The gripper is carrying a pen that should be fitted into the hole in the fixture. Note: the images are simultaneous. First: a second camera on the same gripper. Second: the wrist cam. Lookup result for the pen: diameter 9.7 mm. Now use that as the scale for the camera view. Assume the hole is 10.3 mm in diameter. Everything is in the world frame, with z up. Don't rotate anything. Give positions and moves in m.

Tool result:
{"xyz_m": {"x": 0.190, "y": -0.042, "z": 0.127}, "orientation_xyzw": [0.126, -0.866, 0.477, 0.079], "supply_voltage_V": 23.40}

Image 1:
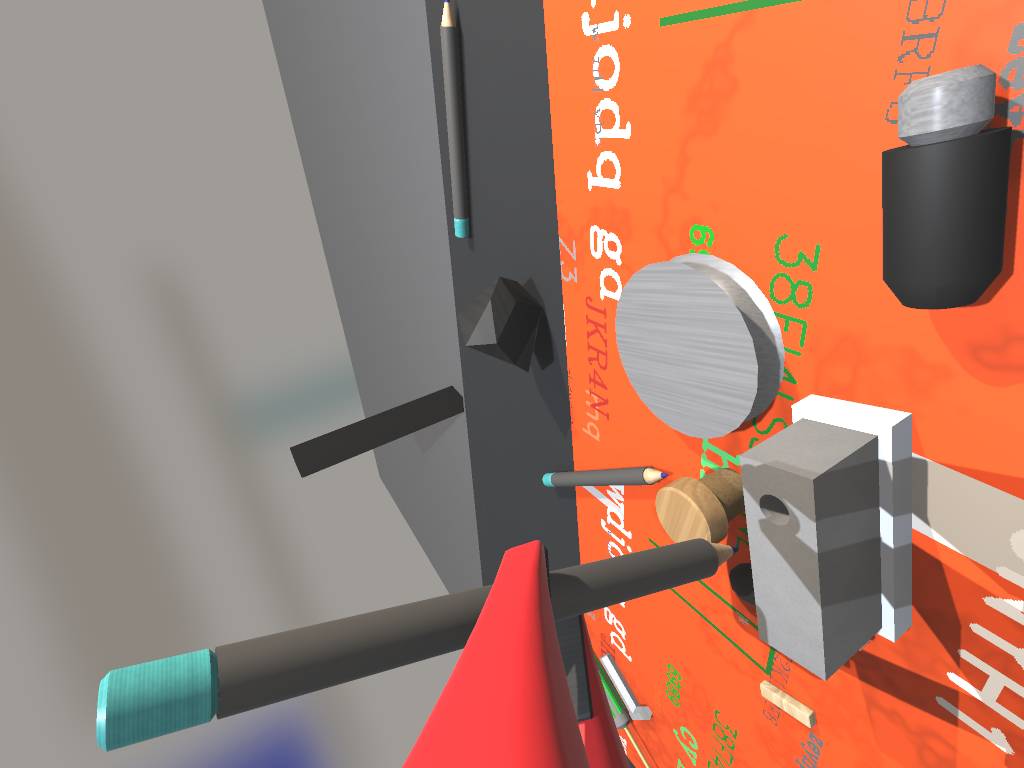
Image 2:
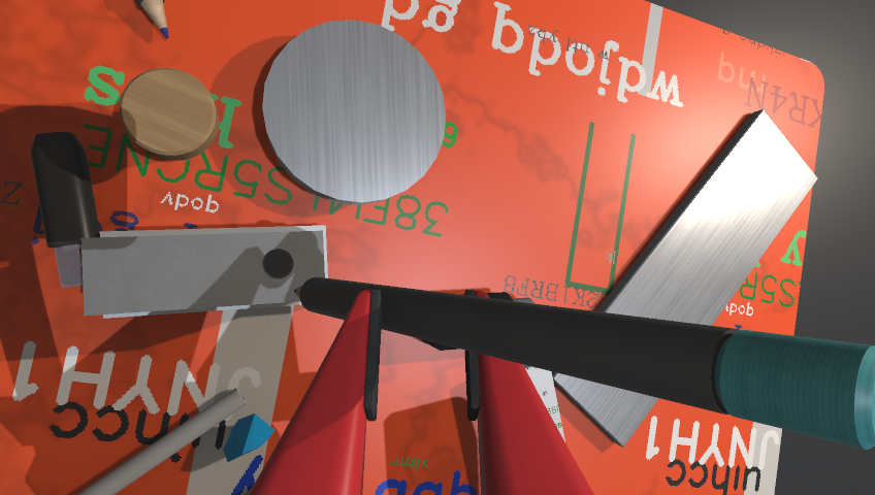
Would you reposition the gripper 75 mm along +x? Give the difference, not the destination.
{"x": 0.075, "y": 0.000, "z": 0.000}
